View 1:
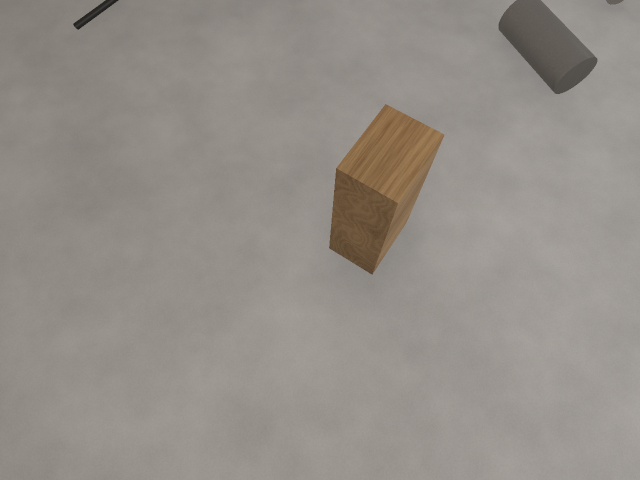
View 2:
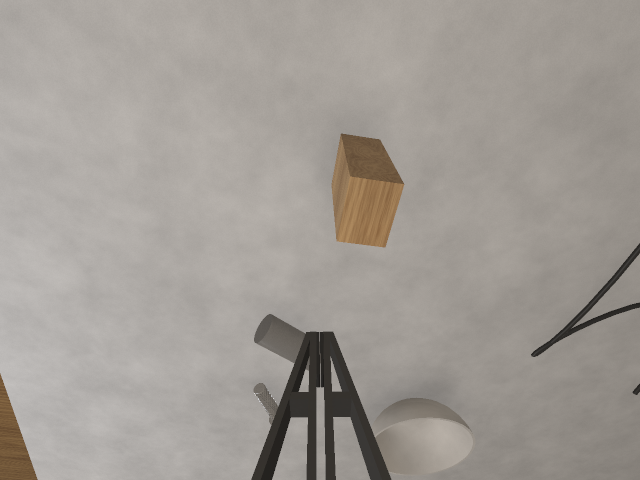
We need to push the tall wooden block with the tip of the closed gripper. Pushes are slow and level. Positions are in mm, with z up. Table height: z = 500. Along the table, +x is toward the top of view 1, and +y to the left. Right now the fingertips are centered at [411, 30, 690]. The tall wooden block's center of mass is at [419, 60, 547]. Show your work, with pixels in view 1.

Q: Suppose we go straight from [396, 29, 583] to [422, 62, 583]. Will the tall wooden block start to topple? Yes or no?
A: Center of mass: [378, 200]
Path: [456, 205] to [382, 160]
The push is 83 mm up, and the edge of the base is 16 mm past the center of mass.
Tipping takes table friction over about 0.2, and most tables have more.
Answer: Yes
